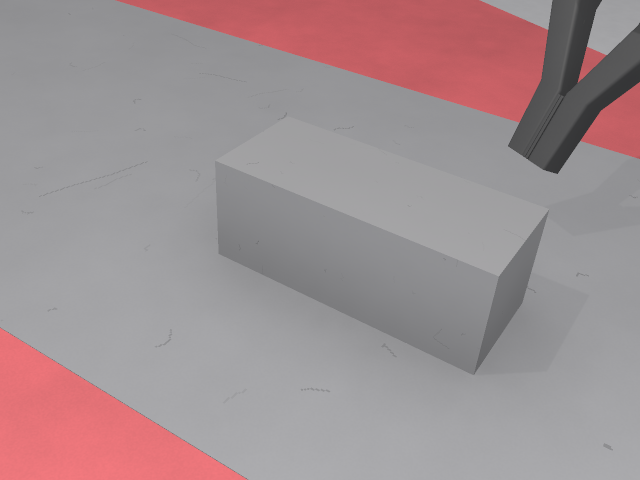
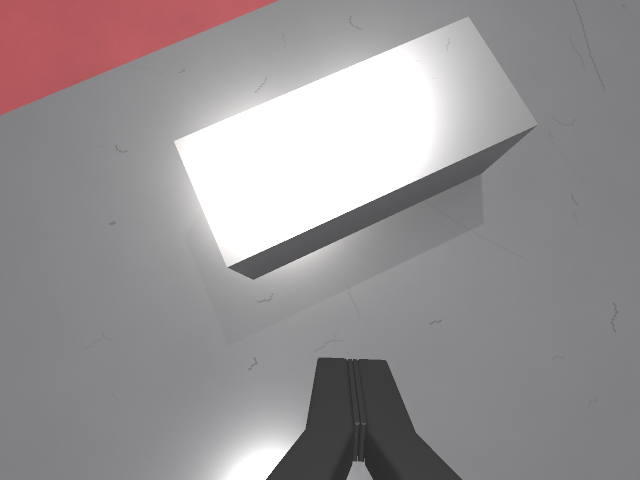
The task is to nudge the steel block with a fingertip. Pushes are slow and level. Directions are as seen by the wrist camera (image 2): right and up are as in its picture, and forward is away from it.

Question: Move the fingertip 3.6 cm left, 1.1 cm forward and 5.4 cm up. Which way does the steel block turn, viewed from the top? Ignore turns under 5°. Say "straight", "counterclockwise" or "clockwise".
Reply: clockwise
